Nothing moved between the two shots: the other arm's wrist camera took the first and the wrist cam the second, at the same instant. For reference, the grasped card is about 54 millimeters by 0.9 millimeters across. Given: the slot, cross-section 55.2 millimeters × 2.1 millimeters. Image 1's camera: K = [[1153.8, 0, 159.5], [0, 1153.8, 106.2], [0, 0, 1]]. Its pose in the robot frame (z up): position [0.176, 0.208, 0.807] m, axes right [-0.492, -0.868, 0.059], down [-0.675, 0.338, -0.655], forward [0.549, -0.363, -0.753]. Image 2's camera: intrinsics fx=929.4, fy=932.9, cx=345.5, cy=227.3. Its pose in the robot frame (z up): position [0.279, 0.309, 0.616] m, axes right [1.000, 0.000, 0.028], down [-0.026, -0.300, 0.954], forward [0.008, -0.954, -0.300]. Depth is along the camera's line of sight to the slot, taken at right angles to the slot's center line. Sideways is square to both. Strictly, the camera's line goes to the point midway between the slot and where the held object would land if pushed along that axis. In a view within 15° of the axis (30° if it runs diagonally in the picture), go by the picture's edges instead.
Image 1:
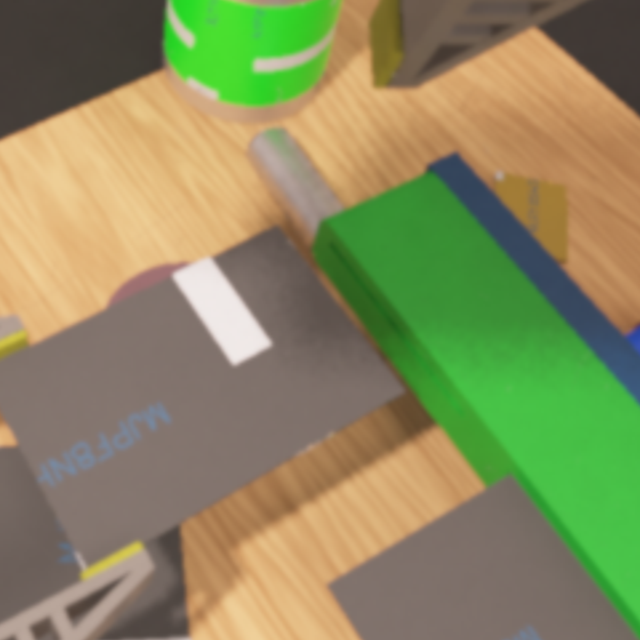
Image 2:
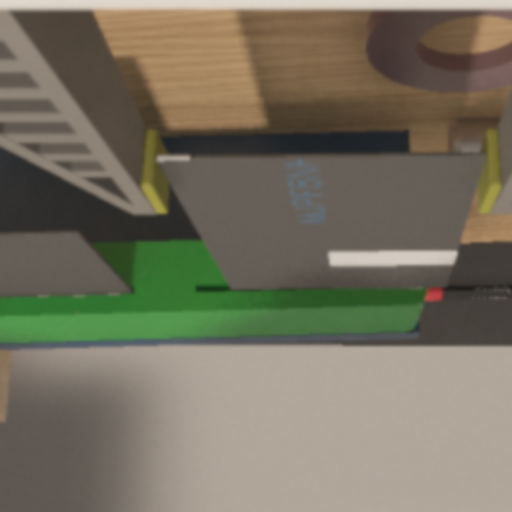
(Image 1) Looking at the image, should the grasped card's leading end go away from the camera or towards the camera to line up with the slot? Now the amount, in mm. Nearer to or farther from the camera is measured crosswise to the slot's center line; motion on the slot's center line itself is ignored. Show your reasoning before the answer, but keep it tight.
Image 1: leading end at [338, 304], slot at [393, 324]
Image 2: leading end at [338, 286], slot at [300, 285]
Let g be the gap along the axis, d the offset away from image 1's camera, and s the offset downward in image 1
s ≈ -10.5 mm
In image 1 it looks 9.5 mm out along the axis: 0.89 g + 0.46 d + 0.01 s = 9.5
In image 2 it looks -2.1 mm out along the axis: 0.24 g + 0.83 d + 0.51 s = -2.1
Solving: g = 10.3 mm, d = 0.9 mm
Answer: towards, 0.9 mm
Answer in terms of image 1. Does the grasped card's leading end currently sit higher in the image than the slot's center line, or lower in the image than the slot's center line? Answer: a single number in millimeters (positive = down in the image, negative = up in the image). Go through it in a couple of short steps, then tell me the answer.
Leading end at [338, 304], slot at [393, 324]
Gap along the axis ≈ 10.4 mm
Pushed straight in, it lands at [371, 287]
Its miss has a component of 42.9 px up in the image
Scale that way ≈ 4.08 px/mm
Offset = 42.9 / 4.08 = 10.5 mm
Answer: -10.5
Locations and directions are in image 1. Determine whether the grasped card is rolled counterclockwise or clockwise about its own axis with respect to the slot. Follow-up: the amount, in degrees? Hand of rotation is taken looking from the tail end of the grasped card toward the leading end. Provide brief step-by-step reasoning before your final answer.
Across its leading end, its midline runs from [280, 228] to [402, 386]
Matched to the slot, that would run from [280, 229] to [402, 385]
So it's rolled about 2° clockwise
Answer: clockwise, 2°
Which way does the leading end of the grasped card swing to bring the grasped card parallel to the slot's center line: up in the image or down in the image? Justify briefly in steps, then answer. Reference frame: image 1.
Leading end at [338, 304]
50 mm back along its center line: [168, 394]
If it were straight, that would be at [165, 389]
The difference has a component of 6.3 px down in the image
At about 4.37 px/mm, that's 6.3 / 4.37 = 1.4 mm
Its tail end leans asin(1.4 / 50) = 2° that way, so its leading end points up in the image
Answer: down
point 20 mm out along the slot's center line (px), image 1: [328, 358]
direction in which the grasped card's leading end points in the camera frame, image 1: [0.86, -0.36, 0.37]
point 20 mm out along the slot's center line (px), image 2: [296, 265]
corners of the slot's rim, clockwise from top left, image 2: [196, 284], [403, 279], [404, 286], [196, 292]
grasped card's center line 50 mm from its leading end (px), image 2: [330, 224]
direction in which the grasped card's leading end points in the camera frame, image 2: [0.03, 0.31, 0.95]
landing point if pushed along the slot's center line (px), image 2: [338, 296]
